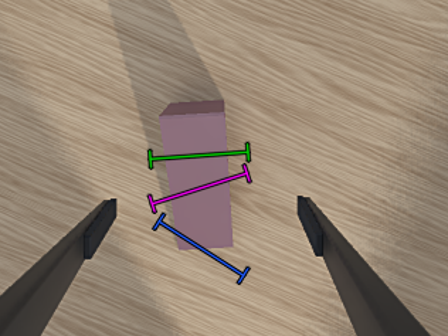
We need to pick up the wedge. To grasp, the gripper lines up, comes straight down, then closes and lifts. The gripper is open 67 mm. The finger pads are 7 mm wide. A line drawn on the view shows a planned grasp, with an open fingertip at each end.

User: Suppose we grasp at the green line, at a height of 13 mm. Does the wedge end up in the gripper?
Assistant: Yes
